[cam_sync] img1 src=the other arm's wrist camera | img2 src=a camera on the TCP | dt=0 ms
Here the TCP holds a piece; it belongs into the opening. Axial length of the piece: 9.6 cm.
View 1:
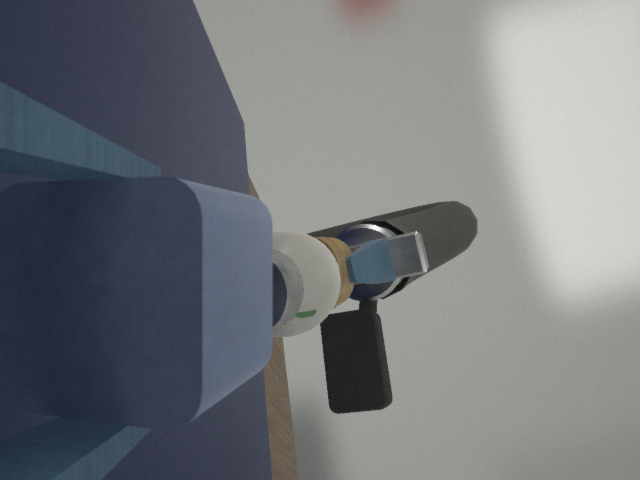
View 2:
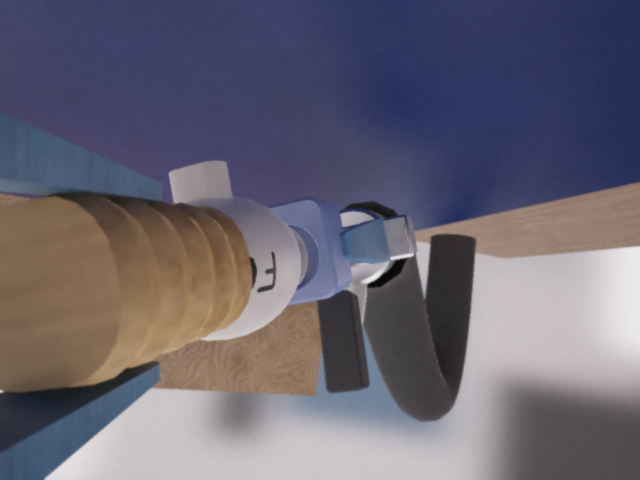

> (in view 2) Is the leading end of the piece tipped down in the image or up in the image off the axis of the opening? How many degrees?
0.0°
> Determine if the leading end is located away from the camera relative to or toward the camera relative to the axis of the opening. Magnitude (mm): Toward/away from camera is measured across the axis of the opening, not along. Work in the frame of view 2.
toward, 5 mm
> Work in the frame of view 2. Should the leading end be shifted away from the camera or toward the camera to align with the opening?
away
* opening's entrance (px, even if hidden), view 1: (195, 286)
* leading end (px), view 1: (247, 293)
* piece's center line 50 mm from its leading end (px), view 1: (299, 279)
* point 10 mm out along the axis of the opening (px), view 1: (216, 282)
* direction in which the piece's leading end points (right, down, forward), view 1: [-0.27, 0.00, -0.96]
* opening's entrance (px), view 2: (287, 257)
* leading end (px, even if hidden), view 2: (273, 259)
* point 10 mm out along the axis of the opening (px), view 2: (279, 258)
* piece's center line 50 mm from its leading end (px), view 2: (198, 270)
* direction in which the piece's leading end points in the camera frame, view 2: [0.27, -0.01, 0.96]
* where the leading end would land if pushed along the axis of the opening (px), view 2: (298, 255)
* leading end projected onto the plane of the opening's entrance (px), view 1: (196, 308)
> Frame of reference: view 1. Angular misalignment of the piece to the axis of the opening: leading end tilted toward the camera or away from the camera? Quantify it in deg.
0.0°
